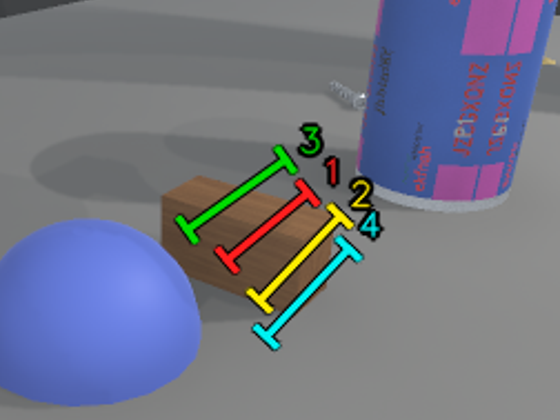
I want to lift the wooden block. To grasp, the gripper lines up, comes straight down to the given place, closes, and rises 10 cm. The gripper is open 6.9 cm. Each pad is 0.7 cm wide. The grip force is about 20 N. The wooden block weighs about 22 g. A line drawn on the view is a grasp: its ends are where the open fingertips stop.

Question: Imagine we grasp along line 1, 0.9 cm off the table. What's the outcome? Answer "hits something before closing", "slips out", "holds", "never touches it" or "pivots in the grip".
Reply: hits something before closing
